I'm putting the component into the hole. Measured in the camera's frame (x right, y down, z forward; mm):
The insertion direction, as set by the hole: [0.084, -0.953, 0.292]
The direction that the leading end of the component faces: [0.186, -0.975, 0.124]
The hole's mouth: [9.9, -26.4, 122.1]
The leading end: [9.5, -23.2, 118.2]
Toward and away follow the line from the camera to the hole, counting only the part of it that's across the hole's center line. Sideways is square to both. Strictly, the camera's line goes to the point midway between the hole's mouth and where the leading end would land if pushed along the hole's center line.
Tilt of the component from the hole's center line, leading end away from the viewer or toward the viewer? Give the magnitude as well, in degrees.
Toward, 9°
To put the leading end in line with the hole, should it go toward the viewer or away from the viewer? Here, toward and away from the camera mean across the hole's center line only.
Away
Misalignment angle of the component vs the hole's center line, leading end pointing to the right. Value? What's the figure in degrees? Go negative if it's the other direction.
+6
